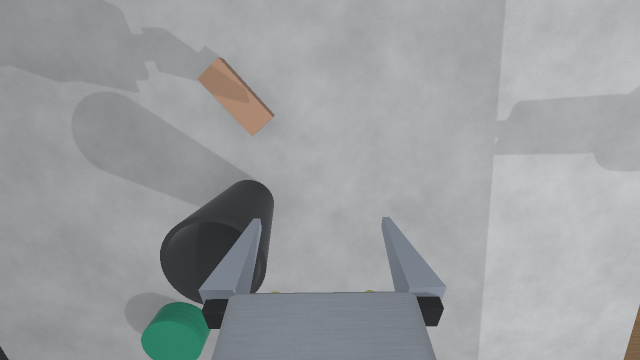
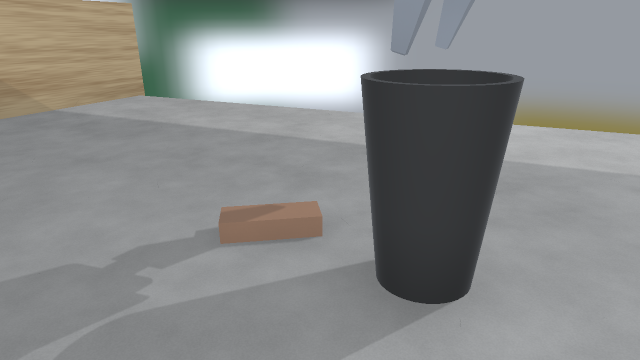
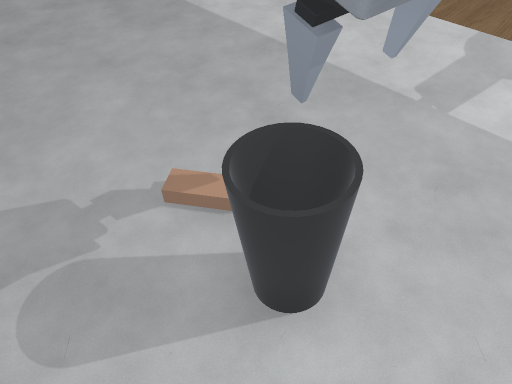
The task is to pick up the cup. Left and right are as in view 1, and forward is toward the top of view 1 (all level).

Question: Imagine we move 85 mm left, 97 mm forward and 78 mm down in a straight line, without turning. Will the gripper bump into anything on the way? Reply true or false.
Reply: false
